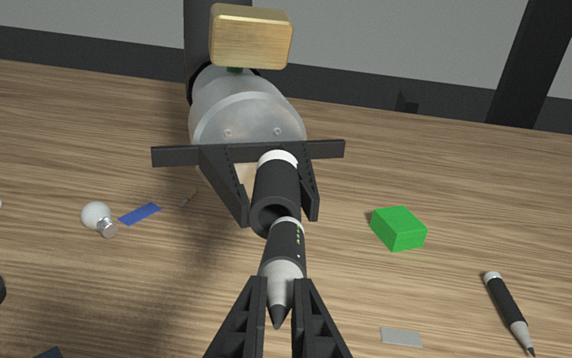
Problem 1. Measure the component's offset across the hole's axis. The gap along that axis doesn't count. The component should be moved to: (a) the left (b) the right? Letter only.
a
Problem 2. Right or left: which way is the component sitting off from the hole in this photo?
right
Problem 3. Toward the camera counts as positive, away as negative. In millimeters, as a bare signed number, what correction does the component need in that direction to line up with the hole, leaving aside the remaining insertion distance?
-1.0
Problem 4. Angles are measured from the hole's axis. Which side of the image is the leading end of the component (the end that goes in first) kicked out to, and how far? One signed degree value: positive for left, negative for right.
-2°
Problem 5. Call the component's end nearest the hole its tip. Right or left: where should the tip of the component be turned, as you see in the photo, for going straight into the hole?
left
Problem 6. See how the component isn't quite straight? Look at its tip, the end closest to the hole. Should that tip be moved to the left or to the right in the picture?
Left
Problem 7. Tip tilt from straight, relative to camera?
21° away from the camera.
